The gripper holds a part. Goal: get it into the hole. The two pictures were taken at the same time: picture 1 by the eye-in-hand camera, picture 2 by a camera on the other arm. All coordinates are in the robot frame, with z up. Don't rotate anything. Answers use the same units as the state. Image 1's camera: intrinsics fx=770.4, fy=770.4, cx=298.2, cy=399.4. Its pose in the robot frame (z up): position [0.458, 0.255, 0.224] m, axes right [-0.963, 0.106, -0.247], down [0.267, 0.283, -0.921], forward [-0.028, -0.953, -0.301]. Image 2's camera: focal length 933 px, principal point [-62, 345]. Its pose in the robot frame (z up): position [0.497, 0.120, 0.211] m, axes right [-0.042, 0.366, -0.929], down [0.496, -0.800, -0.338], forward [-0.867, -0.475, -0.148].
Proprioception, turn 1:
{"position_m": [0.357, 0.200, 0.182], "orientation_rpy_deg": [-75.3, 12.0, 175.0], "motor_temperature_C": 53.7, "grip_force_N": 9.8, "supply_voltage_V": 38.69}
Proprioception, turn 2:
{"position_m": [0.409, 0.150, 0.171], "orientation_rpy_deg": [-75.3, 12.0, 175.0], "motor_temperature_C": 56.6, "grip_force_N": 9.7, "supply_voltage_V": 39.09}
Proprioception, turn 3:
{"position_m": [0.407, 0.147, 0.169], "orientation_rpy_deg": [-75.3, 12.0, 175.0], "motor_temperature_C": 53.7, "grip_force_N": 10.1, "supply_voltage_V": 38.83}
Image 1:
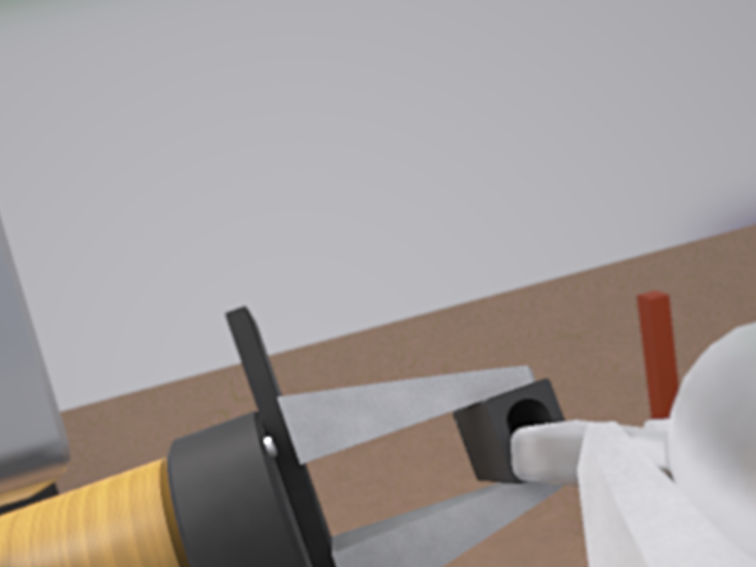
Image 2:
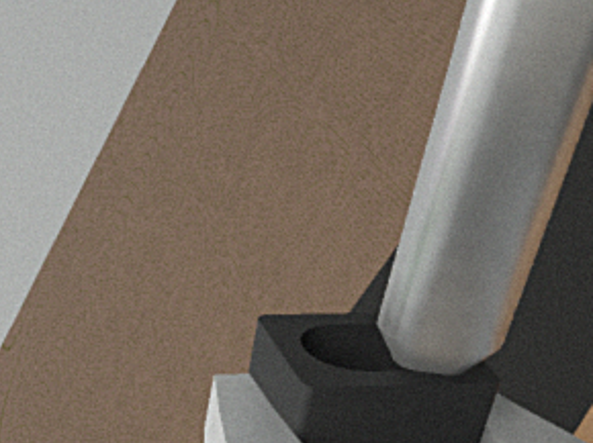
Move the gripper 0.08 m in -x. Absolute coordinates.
[0.327, 0.147, 0.169]
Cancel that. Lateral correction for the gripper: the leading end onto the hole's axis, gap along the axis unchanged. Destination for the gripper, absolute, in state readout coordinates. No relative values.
[0.403, 0.145, 0.173]
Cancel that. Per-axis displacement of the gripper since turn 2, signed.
[-0.002, -0.003, -0.002]
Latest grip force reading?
10.1 N
